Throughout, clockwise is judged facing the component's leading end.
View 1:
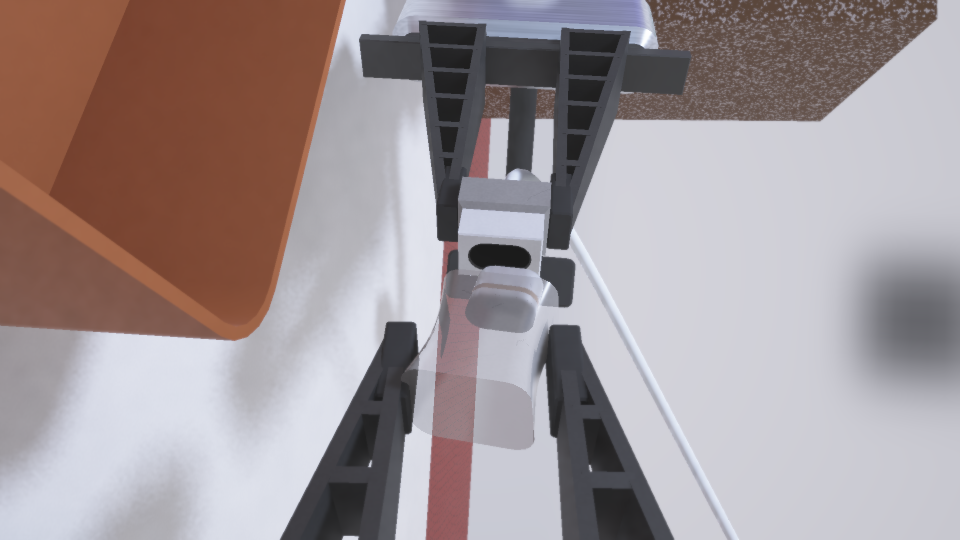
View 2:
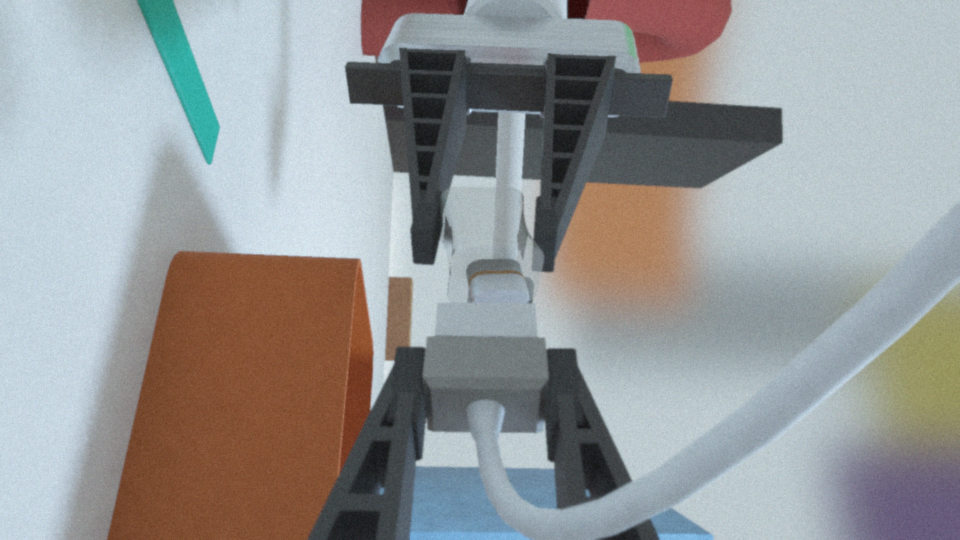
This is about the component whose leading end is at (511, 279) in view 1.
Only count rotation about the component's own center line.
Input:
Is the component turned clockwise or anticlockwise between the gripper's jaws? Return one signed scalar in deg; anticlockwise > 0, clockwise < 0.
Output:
-6

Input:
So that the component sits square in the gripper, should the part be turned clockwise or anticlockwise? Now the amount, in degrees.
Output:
Anticlockwise, 6 degrees

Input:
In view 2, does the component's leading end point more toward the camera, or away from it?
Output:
Toward
